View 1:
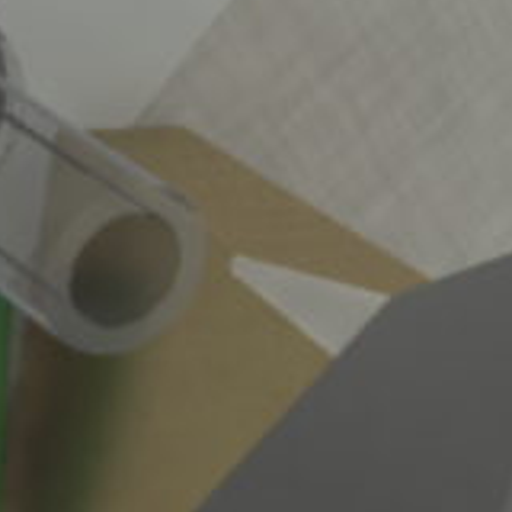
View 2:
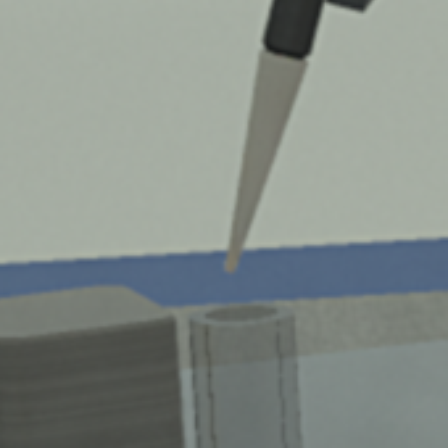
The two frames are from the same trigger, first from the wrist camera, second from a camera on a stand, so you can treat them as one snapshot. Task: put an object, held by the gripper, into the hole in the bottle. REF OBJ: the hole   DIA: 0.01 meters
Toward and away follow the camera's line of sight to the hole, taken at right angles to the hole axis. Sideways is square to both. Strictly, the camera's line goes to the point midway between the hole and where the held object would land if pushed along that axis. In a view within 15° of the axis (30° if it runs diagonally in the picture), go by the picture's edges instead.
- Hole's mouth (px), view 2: (241, 313)
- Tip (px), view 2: (229, 271)
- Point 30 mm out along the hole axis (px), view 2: (228, 97)

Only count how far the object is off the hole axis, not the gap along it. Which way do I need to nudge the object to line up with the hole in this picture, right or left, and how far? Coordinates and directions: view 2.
Right, 1.3 mm

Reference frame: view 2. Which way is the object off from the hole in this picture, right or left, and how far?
Left, 1.3 mm
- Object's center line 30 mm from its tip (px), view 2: (284, 56)
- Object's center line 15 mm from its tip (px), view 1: (318, 306)
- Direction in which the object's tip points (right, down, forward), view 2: [-0.25, 0.95, 0.16]
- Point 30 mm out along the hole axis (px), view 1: (357, 436)
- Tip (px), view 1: (237, 264)

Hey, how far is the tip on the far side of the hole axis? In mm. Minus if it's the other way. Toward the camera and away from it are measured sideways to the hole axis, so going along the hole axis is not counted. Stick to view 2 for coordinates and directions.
-5.8

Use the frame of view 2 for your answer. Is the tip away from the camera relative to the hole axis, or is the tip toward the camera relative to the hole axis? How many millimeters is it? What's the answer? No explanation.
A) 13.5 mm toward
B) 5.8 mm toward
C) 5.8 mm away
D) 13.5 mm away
B
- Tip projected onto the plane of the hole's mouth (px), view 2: (232, 323)
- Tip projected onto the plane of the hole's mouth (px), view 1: (186, 230)
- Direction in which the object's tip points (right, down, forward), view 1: [-0.58, -0.16, 0.80]

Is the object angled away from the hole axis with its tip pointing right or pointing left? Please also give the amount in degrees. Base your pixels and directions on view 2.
Left, 18°

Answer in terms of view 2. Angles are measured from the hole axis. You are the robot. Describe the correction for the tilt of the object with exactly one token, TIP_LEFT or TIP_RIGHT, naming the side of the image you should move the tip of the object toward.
TIP_RIGHT
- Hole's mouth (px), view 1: (126, 270)

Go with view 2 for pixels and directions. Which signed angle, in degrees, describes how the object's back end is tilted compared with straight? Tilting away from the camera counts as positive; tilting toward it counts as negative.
+2°

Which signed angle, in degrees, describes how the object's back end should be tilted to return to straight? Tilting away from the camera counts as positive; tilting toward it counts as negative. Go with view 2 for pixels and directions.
-2°

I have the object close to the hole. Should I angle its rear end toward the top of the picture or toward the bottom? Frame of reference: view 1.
Bottom
